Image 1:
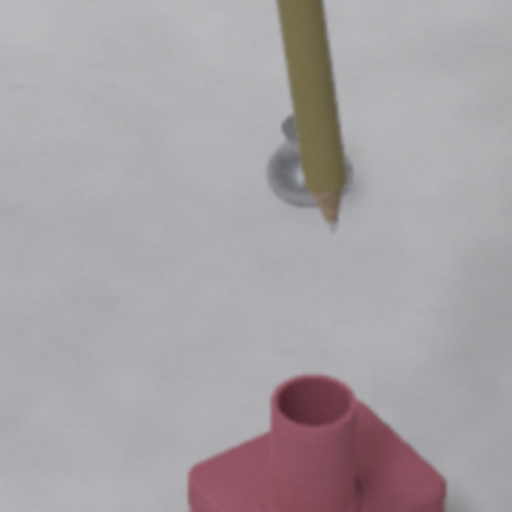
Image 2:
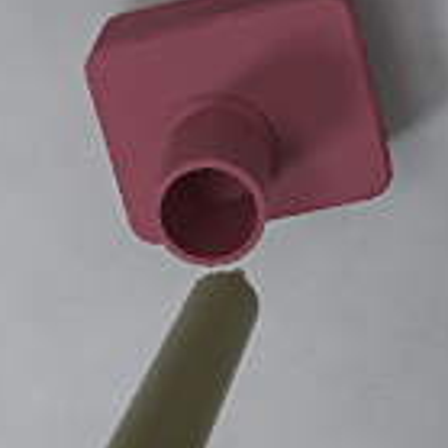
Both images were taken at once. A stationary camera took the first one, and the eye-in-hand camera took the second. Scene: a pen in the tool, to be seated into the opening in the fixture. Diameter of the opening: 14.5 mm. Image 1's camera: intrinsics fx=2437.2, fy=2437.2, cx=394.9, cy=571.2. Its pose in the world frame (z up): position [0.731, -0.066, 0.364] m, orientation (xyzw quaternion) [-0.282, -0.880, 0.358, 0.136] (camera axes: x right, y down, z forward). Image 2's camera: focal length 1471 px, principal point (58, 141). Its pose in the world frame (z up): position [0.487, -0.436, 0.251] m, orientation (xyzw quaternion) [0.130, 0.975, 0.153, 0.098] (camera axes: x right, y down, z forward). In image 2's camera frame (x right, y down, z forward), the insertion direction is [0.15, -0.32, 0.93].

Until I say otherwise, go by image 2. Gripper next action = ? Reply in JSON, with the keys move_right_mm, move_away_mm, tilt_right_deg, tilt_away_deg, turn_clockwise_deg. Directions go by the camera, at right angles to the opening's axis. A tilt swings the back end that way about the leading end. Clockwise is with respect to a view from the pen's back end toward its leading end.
{"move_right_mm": -5.2, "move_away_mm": 7.2, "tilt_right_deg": 7, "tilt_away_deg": 3, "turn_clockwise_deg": 0}
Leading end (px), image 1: (333, 232)
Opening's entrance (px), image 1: (313, 401)
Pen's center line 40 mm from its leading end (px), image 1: (307, 50)
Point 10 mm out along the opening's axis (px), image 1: (314, 363)
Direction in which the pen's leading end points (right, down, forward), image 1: [0.10, 0.72, 0.69]
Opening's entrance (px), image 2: (208, 213)
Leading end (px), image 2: (240, 270)
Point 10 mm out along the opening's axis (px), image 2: (204, 240)
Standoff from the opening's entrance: 35.3 mm
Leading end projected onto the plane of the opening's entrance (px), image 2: (248, 172)
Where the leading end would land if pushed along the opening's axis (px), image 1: (329, 374)
